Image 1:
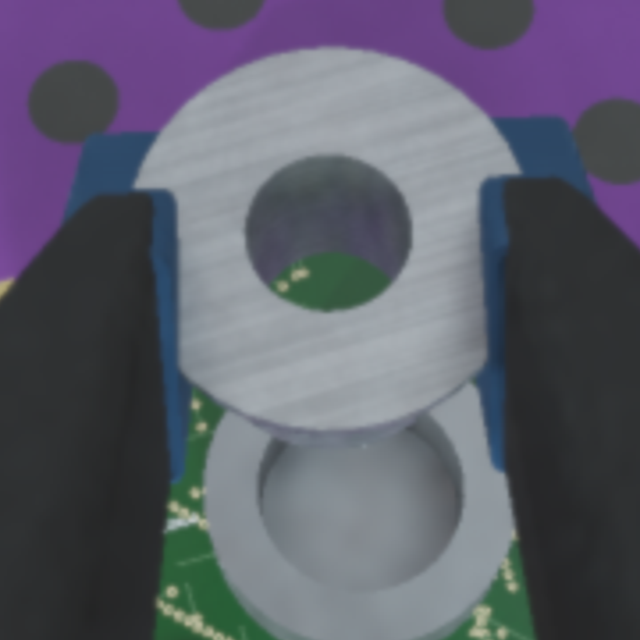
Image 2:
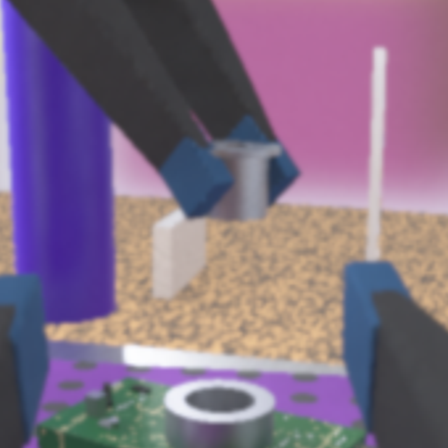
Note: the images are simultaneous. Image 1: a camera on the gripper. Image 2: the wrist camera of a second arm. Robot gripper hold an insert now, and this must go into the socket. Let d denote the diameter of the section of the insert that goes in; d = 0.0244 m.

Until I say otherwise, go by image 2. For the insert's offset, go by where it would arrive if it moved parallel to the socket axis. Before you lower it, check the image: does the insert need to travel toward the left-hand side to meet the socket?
Yes
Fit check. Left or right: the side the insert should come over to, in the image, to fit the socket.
Left
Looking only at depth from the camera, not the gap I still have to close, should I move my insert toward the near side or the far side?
Toward the near side.
